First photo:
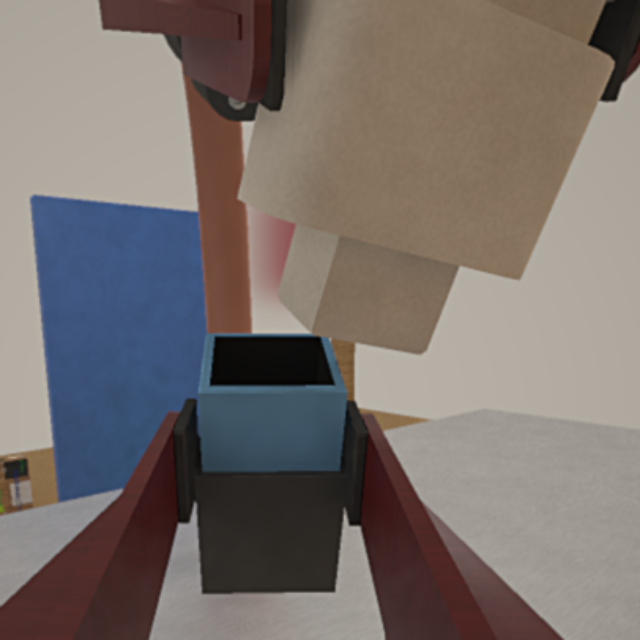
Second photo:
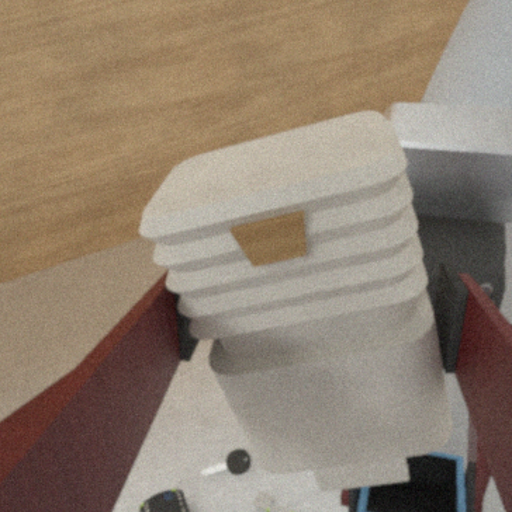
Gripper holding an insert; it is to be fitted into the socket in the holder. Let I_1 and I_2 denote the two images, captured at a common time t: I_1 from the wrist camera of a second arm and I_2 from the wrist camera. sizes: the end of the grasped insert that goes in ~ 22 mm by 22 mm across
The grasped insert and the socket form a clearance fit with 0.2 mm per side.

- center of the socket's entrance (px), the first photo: x=269, y=358
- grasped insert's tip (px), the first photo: x=345, y=326
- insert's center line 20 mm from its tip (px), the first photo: x=381, y=215
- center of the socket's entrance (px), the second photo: x=413, y=484
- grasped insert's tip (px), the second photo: x=362, y=451
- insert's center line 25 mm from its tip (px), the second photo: x=341, y=384
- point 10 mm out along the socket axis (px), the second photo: x=417, y=457
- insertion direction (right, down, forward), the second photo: [0.01, 0.88, 0.48]
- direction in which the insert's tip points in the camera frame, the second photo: [0.27, 0.81, 0.51]
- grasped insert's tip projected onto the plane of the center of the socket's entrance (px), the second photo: x=361, y=469
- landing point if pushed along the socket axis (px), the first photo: x=342, y=361
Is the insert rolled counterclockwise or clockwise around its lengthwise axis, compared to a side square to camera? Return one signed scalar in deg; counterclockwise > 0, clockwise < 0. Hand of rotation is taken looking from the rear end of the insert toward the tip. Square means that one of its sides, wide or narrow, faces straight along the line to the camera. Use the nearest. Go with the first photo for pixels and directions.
+26
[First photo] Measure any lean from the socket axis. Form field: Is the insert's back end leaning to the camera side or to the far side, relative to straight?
The back end leans 9° to the far side.
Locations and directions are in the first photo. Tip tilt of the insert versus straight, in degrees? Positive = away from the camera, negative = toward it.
-9°
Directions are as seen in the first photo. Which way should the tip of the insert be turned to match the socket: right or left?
Right
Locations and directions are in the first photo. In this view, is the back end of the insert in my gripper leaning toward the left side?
No
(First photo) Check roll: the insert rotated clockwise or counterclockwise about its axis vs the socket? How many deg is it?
11° counterclockwise
